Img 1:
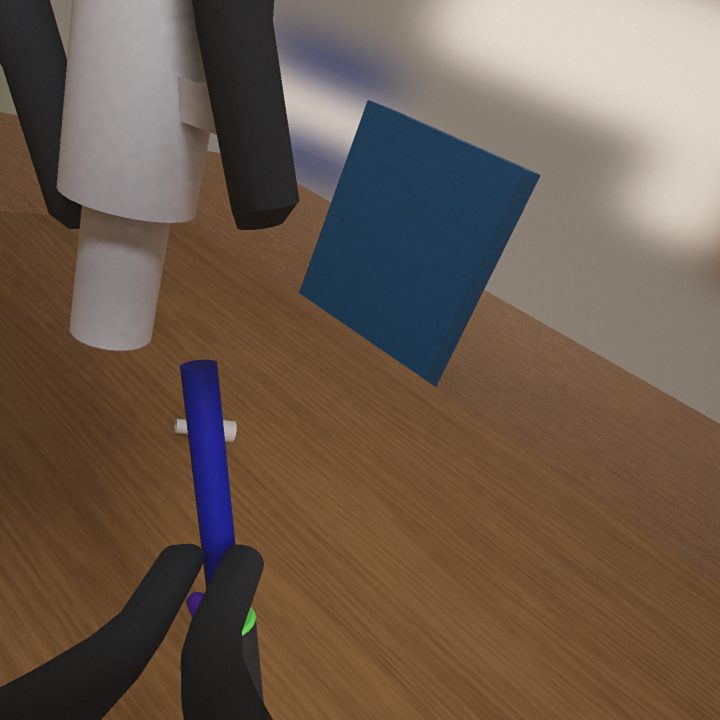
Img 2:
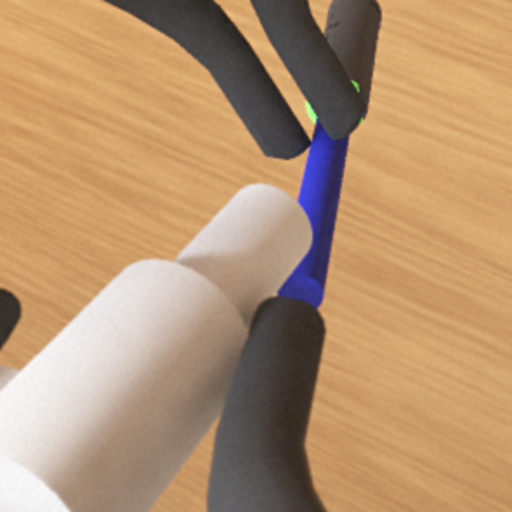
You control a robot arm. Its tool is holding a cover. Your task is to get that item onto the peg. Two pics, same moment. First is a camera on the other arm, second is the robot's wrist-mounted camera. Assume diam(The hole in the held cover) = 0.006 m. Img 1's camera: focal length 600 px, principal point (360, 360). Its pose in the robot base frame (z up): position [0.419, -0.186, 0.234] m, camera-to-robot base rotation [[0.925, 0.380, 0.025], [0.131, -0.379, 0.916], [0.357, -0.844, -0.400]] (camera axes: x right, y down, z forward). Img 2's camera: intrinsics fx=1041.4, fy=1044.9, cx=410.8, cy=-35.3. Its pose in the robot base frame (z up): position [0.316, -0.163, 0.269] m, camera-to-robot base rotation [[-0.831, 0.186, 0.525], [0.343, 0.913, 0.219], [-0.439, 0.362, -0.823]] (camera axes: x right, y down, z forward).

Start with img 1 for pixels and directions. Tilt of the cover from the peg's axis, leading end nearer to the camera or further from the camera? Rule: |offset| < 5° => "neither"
further

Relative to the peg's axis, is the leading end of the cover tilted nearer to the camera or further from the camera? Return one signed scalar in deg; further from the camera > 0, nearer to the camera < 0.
14
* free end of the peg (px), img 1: (198, 364)
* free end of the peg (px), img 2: (300, 294)
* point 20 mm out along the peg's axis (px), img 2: (274, 424)

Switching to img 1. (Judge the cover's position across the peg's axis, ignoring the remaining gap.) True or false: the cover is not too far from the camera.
True

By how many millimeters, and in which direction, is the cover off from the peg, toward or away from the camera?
11.6 mm toward the camera
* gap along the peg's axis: 8.4 mm
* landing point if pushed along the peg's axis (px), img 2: (284, 178)
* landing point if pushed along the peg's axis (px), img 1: (120, 397)
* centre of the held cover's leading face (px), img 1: (111, 334)
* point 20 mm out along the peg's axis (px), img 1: (184, 231)
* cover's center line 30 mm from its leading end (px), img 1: (144, 84)
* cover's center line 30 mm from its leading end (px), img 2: (92, 431)
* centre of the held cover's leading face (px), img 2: (272, 222)

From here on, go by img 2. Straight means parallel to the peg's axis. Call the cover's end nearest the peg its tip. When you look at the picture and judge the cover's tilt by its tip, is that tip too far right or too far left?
The tip is too far right.

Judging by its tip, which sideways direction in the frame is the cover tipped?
Right
